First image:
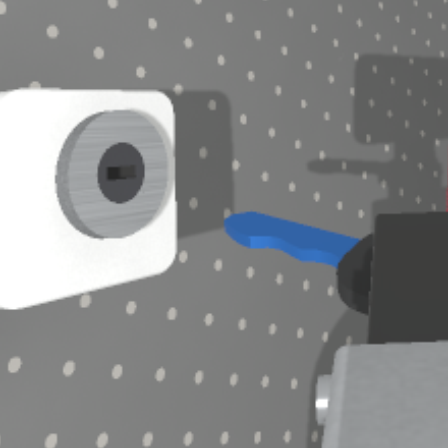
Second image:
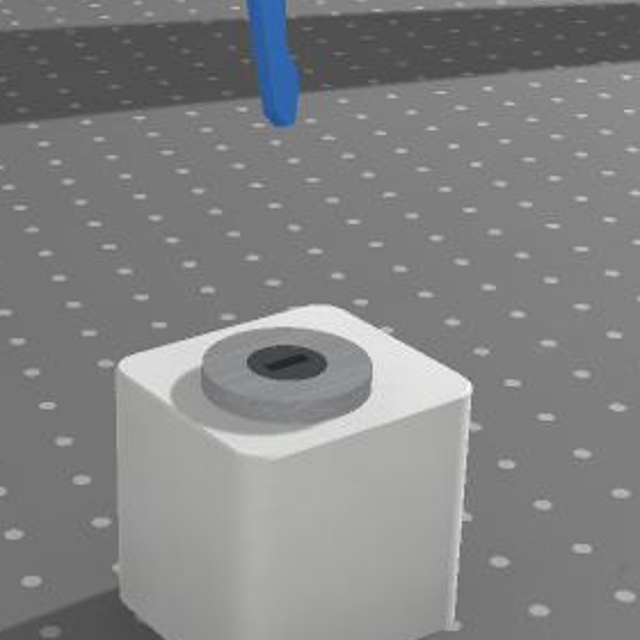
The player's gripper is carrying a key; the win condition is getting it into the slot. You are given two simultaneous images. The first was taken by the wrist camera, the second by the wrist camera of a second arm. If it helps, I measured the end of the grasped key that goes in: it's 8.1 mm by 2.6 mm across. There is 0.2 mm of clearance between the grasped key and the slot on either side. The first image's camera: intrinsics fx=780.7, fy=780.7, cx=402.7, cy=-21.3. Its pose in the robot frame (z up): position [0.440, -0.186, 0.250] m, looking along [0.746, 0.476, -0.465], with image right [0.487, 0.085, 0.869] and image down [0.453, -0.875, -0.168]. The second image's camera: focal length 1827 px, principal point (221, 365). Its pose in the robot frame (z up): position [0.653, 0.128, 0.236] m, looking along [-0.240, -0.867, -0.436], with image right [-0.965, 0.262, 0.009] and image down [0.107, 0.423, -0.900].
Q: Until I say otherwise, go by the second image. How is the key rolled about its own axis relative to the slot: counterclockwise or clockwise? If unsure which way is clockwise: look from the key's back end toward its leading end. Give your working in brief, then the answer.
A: Across its leading end, its midline runs from (278, 125) to (291, 125)
Matched to the slot, that would run from (280, 125) to (289, 125)
So it's rolled about 20° counterclockwise
So: counterclockwise

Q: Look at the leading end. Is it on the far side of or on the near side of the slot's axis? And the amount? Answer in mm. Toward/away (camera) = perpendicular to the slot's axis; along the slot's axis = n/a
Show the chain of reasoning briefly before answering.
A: The second image: leading end at (284, 125), slot at (287, 362)
The first image: leading end at (228, 223), slot at (121, 172)
Let g be the gap along the axis, d the offset away from the second image's camera, and s the offset to the right in the second image
s ≈ -1.4 mm
In the second image it looks 40.5 mm out along the axis: 0.9 g + 0.43 d = 40.5
In the first image it looks 11.6 mm across the axis (down is positive): 0.81 d - 0.59 s = 11.6
Solving: g = 38.6 mm, d = 13.3 mm
So: 13.3 mm to the far side

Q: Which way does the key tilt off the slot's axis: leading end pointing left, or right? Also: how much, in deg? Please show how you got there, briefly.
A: Leading end at (284, 125)
10 mm back along its center line: (276, 66)
If it were straight, that would be at (286, 68)
The difference has a component of 9.9 px left
At about 5.94 px/mm, that's 9.9 / 5.94 = 1.7 mm
Its back end leans asin(1.7 / 10) = 10° that way, so its leading end points right
So: 10° right

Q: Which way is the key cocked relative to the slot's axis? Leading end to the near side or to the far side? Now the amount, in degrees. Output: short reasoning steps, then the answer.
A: If it were straight, the key would be seen about 72° from end-on
It's seen about 81° from end-on
Its back end leans 81 - 72 = 9° to the far side, so its leading end points to the near side
So: 9° to the near side

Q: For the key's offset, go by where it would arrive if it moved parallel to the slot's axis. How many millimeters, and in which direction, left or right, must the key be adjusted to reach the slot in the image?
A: 1.4 mm, right
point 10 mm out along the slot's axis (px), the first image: (152, 170)
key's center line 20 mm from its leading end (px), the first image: (309, 245)
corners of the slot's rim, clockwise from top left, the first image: (107, 167), (135, 164), (135, 177), (107, 180)
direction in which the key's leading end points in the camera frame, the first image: [-0.88, -0.07, 0.47]
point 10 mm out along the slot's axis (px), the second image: (288, 310)
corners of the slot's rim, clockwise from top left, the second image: (262, 365), (301, 353), (311, 360), (272, 371)
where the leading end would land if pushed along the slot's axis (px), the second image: (279, 330)
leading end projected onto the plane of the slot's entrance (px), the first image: (98, 226)
